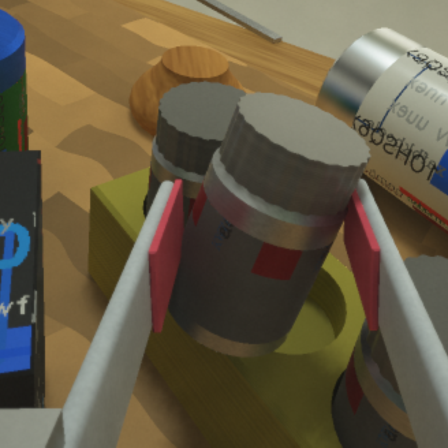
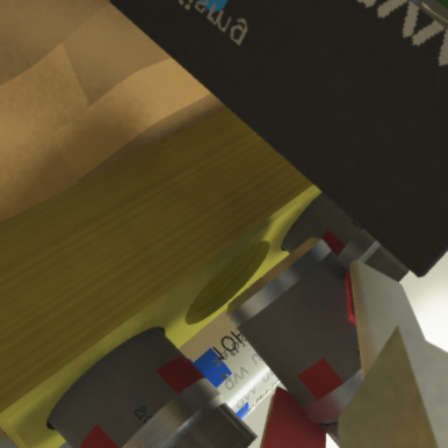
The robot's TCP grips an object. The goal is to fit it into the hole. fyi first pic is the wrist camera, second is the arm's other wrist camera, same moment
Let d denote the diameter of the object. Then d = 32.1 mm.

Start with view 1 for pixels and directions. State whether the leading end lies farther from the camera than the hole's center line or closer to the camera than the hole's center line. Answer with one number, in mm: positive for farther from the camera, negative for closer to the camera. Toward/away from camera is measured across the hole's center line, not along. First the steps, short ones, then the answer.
View 1: leading end at [225, 308], hole at [285, 298]
View 2: leading end at [270, 270], hole at [229, 282]
Let g be the gap along the axis, d the offset away from view 1's camera, and s the offset to the right in view 1
s ≈ -14.2 mm
In view 1 it looks -6.4 mm out along the axis: 0.67 g + 0.74 d + 0.05 s = -6.4
In view 2 it looks 5.2 mm out along the axis: 0.97 g + 0.24 d + 0.06 s = 5.2
Solving: g = 10.5 mm, d = -17.2 mm
So: -17.2
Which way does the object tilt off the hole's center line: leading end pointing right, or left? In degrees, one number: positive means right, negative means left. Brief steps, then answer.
Leading end at [225, 308]
50 mm back along its center line: [302, 131]
If it were straight, that would be at [258, 140]
The difference has a component of 39.0 px right
At about 4.82 px/mm, that's 39.0 / 4.82 = 8.1 mm
Its tail end leans asin(8.1 / 50) = 9° that way, so its leading end points left
So: -9
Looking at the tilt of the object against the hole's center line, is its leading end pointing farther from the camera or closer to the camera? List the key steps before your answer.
Leading end at [225, 308]
50 mm back along its center line: [302, 131]
If it were straight, that would be at [258, 140]
The difference has a component of 25.9 px farther from the camera
At about 2.69 px/mm, that's 25.9 / 2.69 = 9.6 mm
Its tail end leans asin(9.6 / 50) = 11° that way, so its leading end points closer to the camera
So: Closer
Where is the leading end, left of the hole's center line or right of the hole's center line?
Left
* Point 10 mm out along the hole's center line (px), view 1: [291, 272]
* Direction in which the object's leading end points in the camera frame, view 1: [-0.35, 0.88, 0.31]
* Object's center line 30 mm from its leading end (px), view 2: [340, 357]
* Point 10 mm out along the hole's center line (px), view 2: [252, 305]
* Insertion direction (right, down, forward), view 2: [-0.73, -0.66, 0.17]
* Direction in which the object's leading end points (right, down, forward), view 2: [-0.63, -0.78, -0.03]
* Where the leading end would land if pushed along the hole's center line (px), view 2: [242, 243]
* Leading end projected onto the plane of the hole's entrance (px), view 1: [219, 336]
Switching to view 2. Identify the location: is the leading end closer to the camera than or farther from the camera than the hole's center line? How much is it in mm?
Closer, 19.7 mm
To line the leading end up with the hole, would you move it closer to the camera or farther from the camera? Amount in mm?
Farther, 19.7 mm
